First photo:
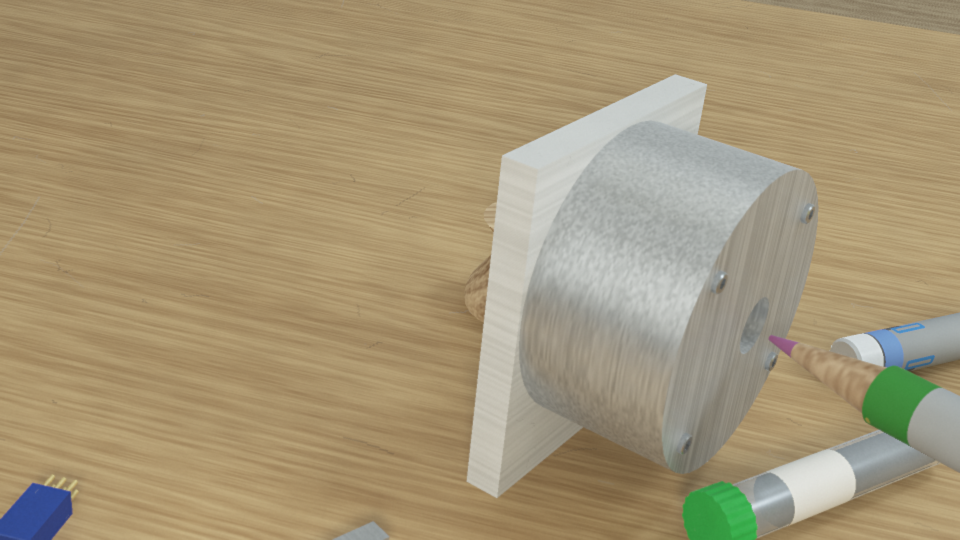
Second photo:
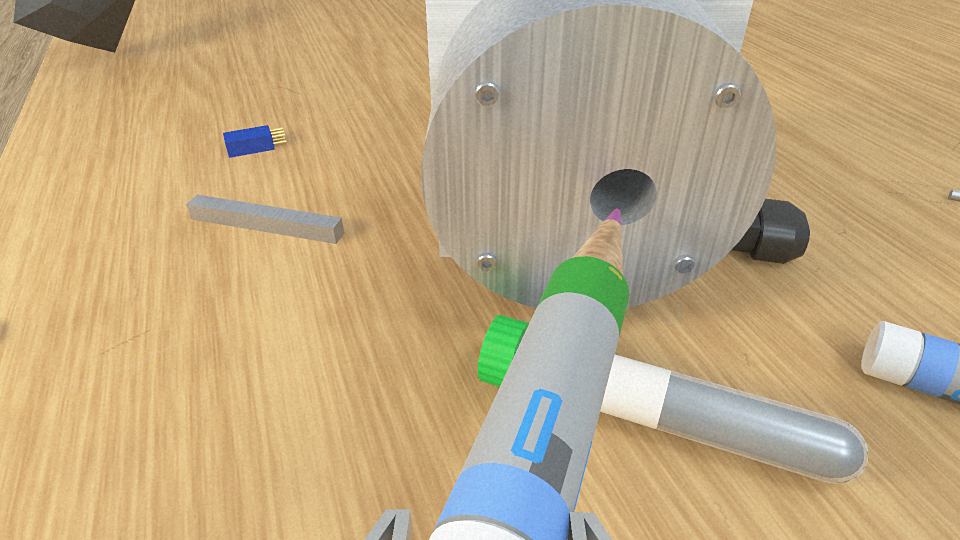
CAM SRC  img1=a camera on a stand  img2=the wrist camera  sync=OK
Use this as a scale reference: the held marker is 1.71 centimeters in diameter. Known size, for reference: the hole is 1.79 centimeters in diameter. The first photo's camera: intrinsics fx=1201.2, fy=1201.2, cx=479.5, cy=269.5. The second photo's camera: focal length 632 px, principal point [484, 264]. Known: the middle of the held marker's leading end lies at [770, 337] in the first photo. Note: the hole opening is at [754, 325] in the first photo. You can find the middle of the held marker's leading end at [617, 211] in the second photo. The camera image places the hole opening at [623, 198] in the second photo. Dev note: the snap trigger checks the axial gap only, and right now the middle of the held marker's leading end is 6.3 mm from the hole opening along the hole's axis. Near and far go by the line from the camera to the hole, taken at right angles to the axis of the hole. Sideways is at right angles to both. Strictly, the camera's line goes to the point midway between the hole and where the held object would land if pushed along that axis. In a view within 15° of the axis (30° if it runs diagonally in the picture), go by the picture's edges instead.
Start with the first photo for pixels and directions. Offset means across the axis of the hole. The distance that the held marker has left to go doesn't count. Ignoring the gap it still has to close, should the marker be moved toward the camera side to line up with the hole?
No
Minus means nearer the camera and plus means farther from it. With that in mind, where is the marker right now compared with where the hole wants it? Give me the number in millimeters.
-2.1 mm
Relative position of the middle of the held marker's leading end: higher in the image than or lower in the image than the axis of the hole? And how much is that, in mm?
lower, 1.5 mm
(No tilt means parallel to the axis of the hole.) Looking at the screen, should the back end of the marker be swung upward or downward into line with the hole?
upward
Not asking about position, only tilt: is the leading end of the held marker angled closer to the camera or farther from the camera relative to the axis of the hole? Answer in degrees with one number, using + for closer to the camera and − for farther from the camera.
-19
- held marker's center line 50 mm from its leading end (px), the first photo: [918, 413]
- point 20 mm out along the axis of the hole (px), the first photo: [818, 352]
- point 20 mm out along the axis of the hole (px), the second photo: [635, 241]
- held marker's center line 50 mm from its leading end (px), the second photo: [578, 320]
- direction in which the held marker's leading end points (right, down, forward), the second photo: [0.32, -0.50, 0.80]
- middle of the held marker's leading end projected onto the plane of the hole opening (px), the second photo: [613, 198]
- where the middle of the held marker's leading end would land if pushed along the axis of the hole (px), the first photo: [750, 329]
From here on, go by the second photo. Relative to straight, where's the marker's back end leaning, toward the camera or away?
It's leaning toward the camera.
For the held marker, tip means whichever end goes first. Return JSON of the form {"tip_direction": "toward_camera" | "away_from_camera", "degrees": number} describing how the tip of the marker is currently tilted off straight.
{"tip_direction": "away_from_camera", "degrees": 12}
